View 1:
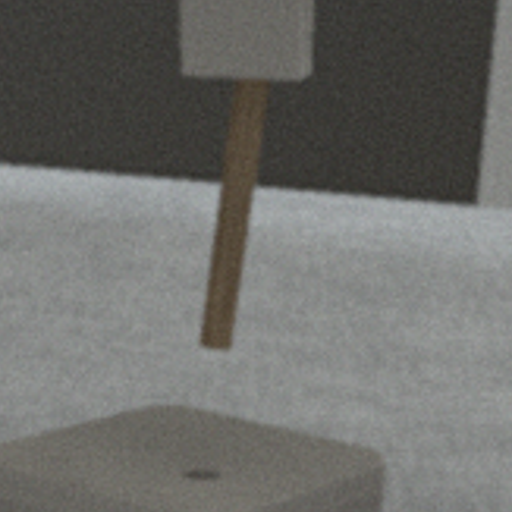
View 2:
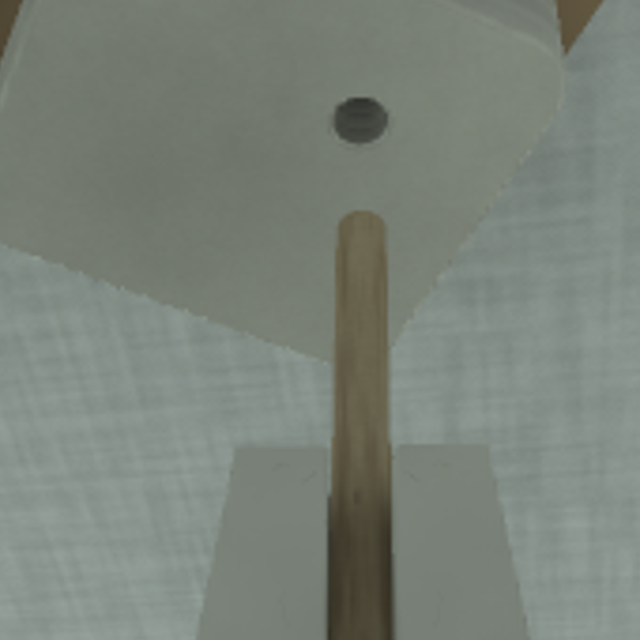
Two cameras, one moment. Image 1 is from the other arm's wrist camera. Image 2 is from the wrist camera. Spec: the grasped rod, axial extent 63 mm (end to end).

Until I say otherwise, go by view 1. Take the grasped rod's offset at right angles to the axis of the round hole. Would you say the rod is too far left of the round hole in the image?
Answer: No
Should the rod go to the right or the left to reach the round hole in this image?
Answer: The left
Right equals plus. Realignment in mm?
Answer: -1.2 mm
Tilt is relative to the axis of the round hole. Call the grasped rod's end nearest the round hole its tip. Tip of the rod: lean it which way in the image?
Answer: Right
